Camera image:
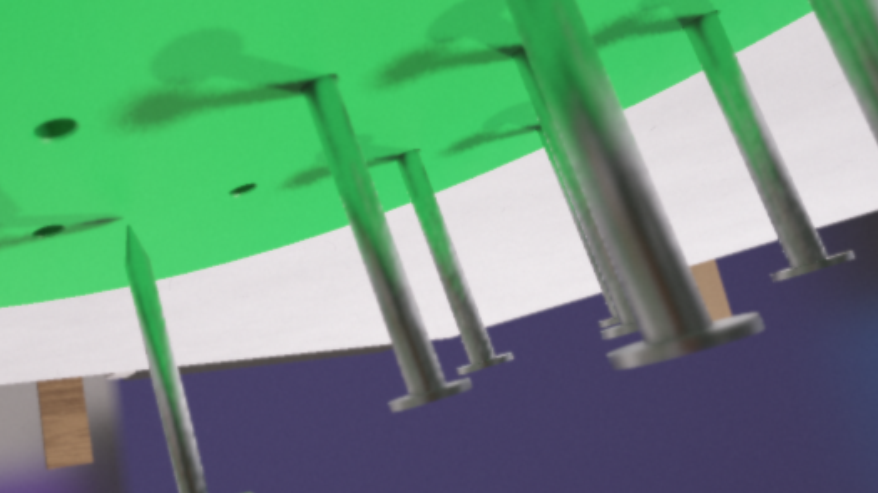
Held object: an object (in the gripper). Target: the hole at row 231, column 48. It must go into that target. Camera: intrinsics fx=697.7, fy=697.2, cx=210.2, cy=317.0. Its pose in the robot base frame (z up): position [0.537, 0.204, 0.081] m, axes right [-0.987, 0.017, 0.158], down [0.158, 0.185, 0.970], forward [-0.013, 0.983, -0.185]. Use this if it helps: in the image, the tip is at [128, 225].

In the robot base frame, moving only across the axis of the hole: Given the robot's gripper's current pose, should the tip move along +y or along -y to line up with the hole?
-y
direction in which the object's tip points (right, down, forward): [-0.25, -0.95, 0.17]
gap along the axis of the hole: 1.3 mm
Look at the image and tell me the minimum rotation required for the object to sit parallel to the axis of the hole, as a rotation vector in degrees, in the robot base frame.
[-1, -3, 0]
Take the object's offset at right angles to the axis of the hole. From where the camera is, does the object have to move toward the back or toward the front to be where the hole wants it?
front
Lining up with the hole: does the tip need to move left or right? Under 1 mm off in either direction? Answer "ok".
left
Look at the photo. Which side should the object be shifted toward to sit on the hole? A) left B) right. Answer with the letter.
A
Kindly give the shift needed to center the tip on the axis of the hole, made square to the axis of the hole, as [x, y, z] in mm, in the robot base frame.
[11.6, -4.5, 1.9]
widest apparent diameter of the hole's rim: 32 px
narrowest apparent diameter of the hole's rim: 10 px
